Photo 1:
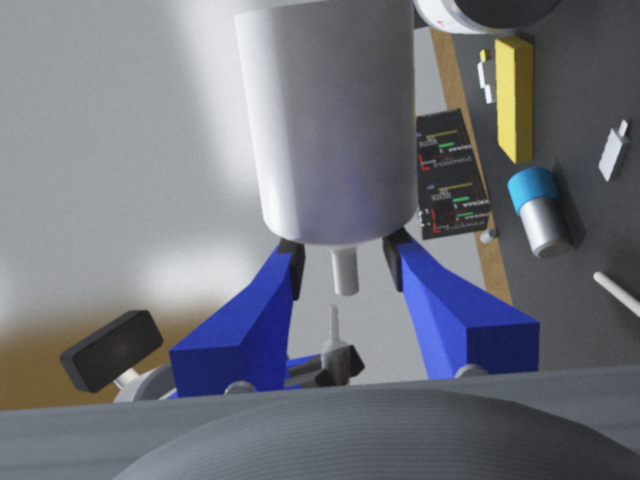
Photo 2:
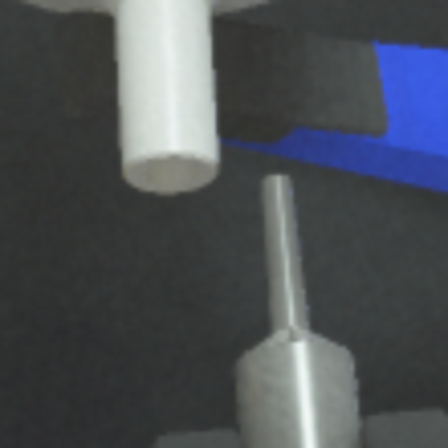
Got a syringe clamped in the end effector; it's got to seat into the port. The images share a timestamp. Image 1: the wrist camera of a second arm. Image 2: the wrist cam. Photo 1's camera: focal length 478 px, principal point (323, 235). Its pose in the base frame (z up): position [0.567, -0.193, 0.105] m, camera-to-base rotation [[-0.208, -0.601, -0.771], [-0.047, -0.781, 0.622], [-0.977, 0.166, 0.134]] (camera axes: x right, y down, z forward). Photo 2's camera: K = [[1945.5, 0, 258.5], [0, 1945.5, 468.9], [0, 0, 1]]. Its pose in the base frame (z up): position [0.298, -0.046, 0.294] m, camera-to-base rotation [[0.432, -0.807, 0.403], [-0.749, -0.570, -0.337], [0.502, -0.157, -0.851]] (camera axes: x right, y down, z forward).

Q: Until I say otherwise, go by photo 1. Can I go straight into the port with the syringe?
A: Not yet. Swing the syringe's rear end 3 degrees right, pivoting on its tip. Shift the syringe 6.1 mm right and 8.7 mm farther from the camera. Then guide it straight in.
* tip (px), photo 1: (333, 305)
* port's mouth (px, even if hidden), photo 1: (347, 291)
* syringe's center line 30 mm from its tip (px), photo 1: (335, 367)
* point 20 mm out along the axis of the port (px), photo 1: (351, 332)
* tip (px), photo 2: (276, 181)
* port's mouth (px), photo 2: (170, 174)
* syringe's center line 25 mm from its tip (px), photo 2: (298, 411)
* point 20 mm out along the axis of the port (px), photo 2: (180, 361)
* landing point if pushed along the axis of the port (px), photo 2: (275, 168)
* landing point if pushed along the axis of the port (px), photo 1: (333, 302)
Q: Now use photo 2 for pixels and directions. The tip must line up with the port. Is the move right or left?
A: left
